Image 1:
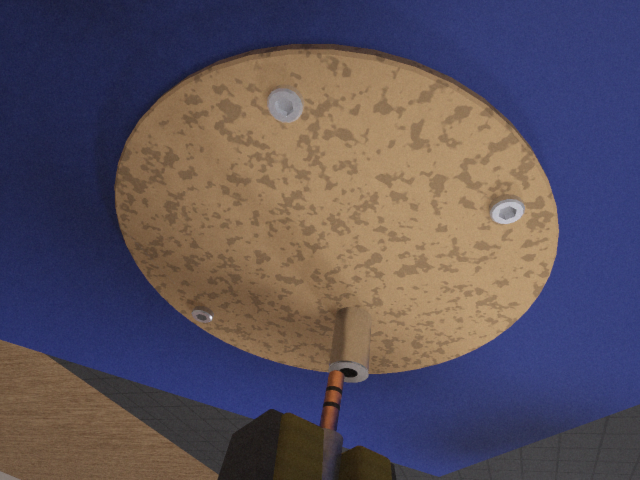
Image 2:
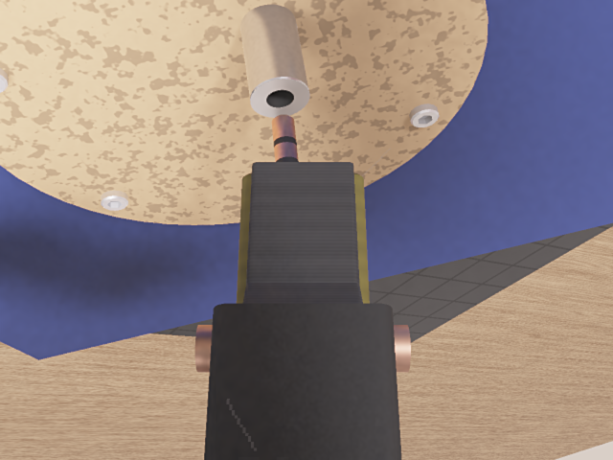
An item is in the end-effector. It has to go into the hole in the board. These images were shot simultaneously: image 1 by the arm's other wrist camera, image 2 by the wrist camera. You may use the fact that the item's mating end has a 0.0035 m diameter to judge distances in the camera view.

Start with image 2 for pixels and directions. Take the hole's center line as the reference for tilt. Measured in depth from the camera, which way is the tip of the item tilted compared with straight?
Toward the camera
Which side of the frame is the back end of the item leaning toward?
Left
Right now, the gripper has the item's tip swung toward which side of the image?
Right
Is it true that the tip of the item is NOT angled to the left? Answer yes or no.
yes
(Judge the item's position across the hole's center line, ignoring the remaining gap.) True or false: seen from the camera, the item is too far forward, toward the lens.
False
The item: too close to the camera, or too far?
Too far
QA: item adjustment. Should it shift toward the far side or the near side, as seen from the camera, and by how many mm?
Near side, 3.0 mm
